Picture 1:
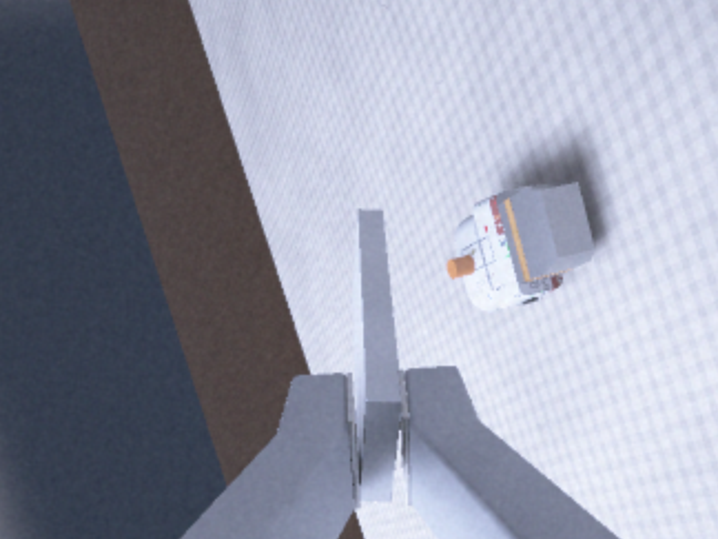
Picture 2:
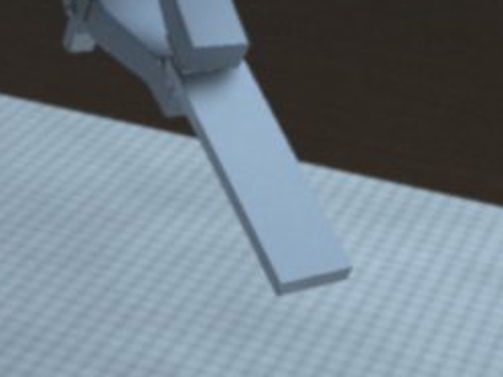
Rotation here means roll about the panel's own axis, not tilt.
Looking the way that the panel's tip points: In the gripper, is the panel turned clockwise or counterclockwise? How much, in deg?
Clockwise, 7°
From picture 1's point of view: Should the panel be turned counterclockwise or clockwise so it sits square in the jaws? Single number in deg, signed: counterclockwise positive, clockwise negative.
7
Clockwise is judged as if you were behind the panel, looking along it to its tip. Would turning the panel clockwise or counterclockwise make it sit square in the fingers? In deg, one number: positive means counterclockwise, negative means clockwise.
7
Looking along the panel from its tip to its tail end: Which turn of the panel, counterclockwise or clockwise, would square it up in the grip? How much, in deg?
Clockwise, 7°
